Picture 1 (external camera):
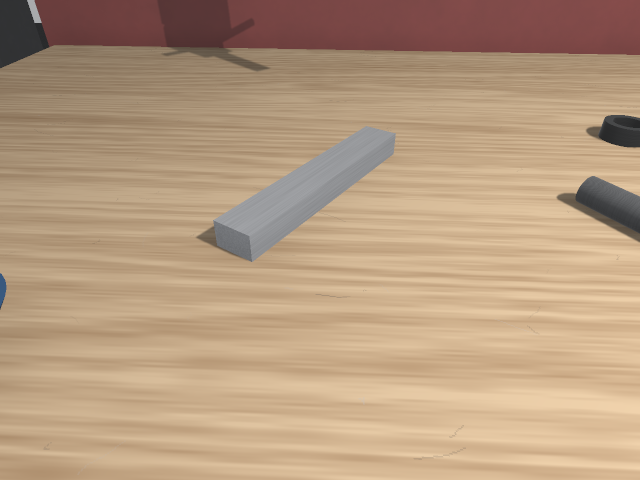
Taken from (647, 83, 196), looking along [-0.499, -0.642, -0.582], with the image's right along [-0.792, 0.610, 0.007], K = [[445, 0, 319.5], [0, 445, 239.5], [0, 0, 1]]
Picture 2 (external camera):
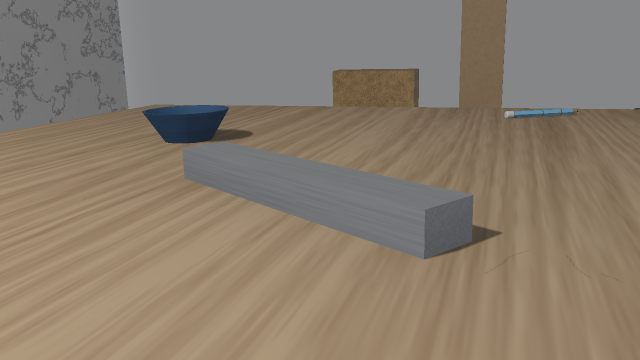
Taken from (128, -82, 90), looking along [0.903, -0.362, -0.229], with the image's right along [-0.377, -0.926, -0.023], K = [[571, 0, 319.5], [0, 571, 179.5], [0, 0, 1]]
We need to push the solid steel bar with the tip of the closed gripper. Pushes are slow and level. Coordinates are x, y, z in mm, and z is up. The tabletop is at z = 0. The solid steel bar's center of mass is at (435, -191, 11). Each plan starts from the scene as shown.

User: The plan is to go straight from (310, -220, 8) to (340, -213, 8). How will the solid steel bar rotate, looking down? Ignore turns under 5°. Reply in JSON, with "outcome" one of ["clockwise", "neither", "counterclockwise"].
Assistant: {"outcome": "neither"}

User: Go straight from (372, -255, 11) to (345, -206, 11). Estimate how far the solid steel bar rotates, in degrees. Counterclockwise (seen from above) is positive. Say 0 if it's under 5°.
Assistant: -16

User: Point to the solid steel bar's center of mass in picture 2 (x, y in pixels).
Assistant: (297, 184)
